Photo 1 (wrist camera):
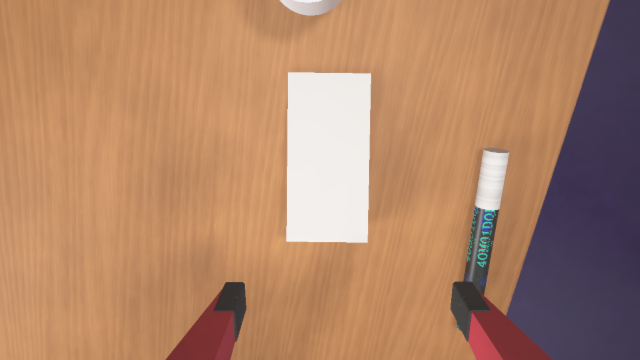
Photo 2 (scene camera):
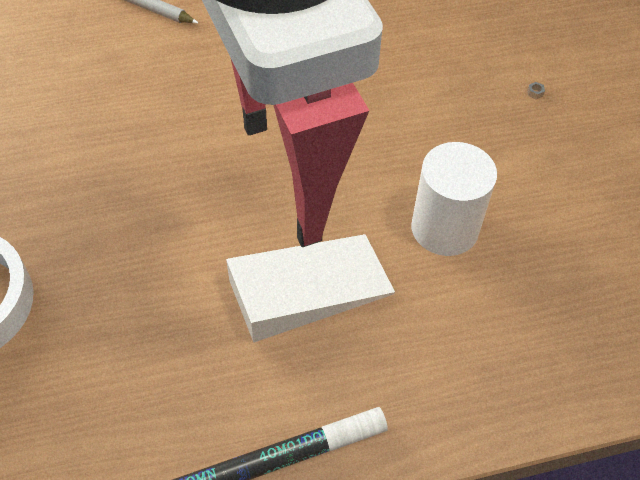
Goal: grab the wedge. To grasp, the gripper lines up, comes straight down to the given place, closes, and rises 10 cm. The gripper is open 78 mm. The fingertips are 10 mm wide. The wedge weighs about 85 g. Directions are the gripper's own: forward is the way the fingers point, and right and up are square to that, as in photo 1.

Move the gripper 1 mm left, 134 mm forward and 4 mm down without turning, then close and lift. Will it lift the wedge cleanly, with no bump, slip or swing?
Yes

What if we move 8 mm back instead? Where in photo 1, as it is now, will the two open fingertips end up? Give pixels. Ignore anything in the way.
(241, 308) and (457, 308)

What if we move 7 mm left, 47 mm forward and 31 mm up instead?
(244, 182) and (411, 181)

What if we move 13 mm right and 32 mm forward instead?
(286, 256) and (458, 256)

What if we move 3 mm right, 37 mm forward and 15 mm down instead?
(266, 279) and (431, 279)

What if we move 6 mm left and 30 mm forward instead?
(243, 259) and (417, 259)

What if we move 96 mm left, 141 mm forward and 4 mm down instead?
(146, 189) and (255, 189)
